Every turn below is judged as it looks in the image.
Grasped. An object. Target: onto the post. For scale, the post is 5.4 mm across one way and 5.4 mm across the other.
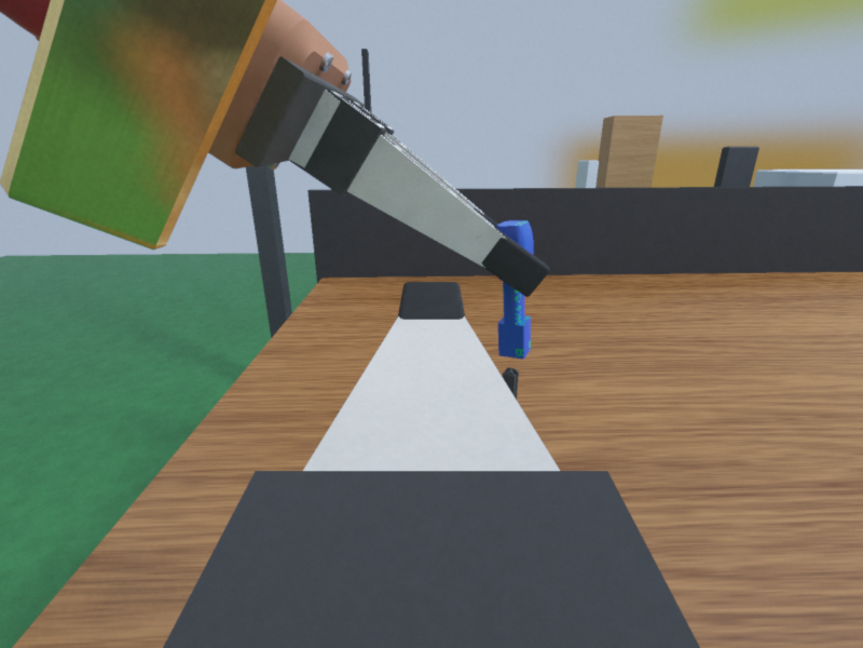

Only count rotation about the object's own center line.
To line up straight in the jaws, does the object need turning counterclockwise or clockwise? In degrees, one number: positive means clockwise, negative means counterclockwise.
-28.3
